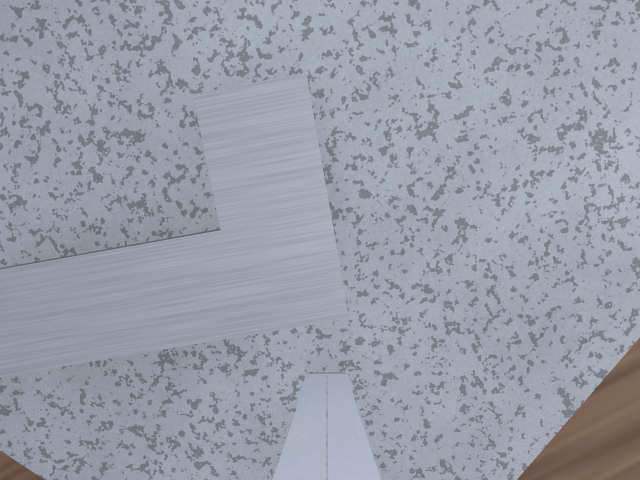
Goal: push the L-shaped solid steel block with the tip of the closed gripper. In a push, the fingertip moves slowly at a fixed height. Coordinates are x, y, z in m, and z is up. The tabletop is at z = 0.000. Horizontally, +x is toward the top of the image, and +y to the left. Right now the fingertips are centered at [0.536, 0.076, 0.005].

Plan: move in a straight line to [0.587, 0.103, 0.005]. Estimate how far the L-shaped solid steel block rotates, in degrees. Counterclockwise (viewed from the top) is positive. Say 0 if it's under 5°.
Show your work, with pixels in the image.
The push goes from [326, 381] to [213, 173].
In the image, it goes mostly up.
The center of mass is at [192, 257].
The push's line passes right of the center of mass.
Pushing up, right of the center of mass, turns it counterclockwise.
Answer: 41

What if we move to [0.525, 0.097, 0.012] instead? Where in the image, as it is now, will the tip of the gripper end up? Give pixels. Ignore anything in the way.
[239, 439]

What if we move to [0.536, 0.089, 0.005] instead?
[275, 381]
